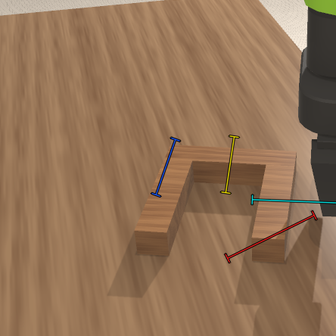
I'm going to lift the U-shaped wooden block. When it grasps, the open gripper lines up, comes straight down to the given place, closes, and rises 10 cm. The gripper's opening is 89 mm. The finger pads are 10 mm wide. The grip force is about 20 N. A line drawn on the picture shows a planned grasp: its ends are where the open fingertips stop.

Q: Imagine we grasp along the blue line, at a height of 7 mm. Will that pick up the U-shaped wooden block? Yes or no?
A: No
